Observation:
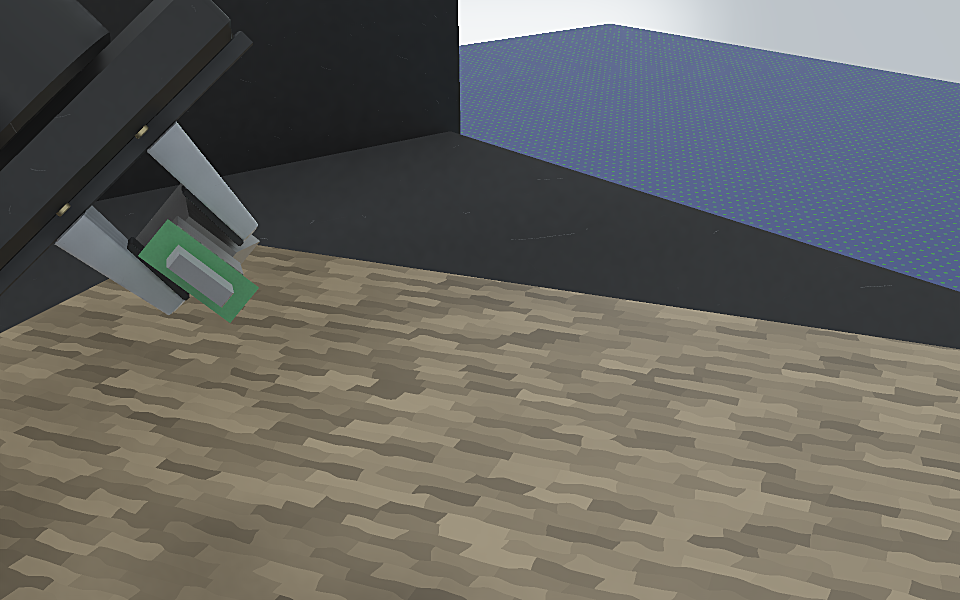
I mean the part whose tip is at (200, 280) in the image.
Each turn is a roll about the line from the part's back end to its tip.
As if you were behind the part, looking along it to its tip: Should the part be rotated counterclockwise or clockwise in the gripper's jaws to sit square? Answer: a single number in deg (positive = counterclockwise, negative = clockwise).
6
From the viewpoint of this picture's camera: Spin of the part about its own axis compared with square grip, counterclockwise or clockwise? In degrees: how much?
6° counterclockwise
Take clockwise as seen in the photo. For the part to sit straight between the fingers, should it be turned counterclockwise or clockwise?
clockwise
